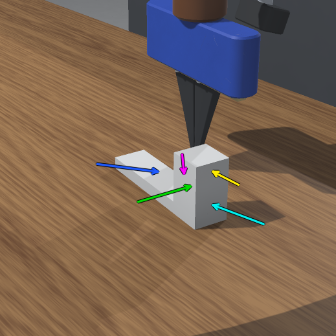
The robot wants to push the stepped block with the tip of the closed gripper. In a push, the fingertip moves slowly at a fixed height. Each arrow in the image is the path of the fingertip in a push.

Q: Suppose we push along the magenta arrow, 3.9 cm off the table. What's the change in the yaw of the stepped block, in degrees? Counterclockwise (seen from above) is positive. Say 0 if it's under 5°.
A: 0
